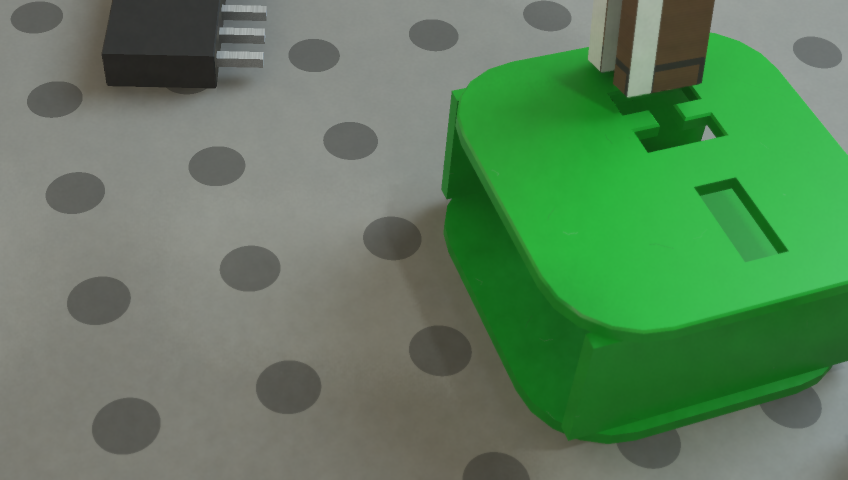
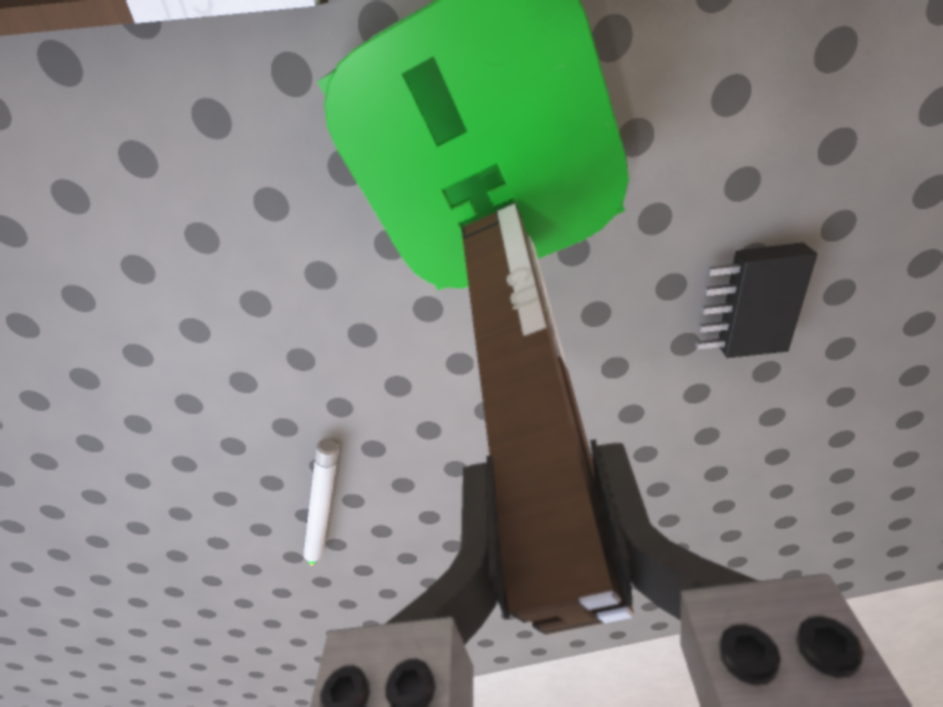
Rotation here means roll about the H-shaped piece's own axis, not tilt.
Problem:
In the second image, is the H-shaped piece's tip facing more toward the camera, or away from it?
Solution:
away
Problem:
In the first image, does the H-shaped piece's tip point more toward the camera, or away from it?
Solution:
away
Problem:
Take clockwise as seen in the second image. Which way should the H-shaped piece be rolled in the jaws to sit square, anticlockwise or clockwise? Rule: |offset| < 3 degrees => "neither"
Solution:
clockwise
